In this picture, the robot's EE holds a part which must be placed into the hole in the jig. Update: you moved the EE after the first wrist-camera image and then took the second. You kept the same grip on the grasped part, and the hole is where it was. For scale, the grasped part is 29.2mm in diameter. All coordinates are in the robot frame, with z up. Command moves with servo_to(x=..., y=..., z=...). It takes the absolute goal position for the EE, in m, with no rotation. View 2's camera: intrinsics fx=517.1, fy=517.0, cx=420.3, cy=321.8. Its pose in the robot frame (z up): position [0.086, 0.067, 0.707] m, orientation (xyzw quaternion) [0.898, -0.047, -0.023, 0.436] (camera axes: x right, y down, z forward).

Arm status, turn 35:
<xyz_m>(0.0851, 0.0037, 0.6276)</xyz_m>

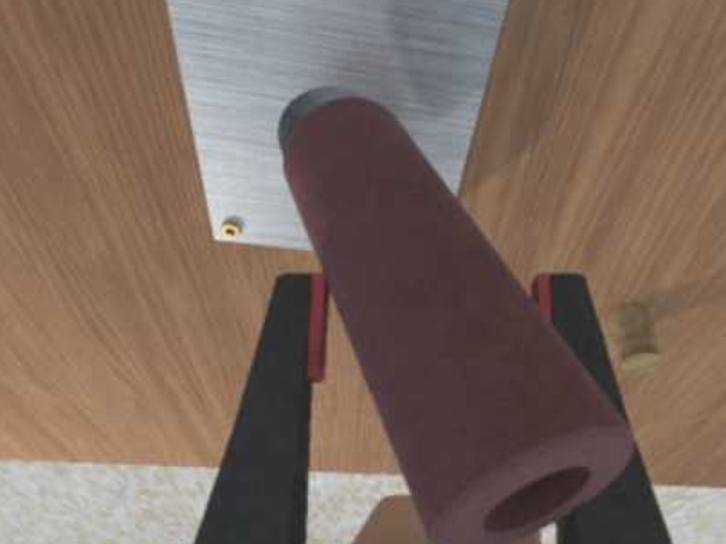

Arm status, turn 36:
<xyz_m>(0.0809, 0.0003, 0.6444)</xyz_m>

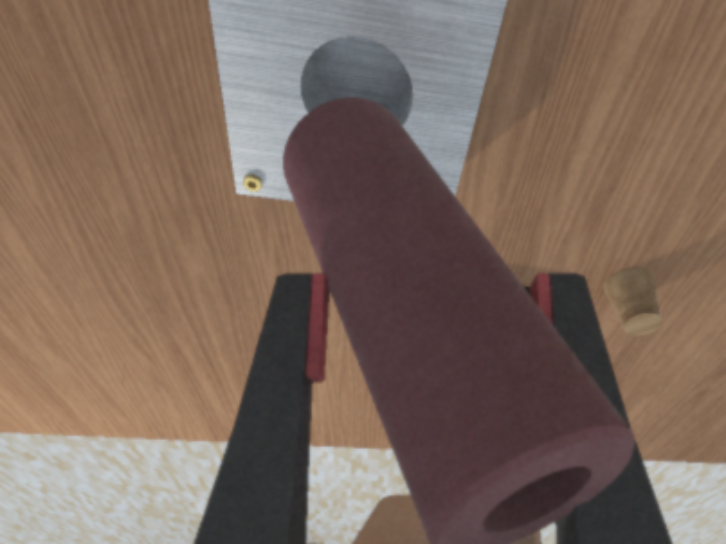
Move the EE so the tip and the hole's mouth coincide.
servo_to(x=0.0809, y=0.0003, z=0.6150)
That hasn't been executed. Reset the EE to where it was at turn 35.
servo_to(x=0.0851, y=0.0037, z=0.6276)
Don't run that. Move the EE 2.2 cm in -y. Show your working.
Now at (0.0809, 0.0003, 0.6444)
Move by (0.0000, -0.0220, 0.0000)
x: 0.0809 + 0.0000 = 0.0809
y: 0.0003 - 0.0220 = -0.0217
z: 0.6444 + 0.0000 = 0.6444
Final answer: servo_to(x=0.0809, y=-0.0217, z=0.6444)
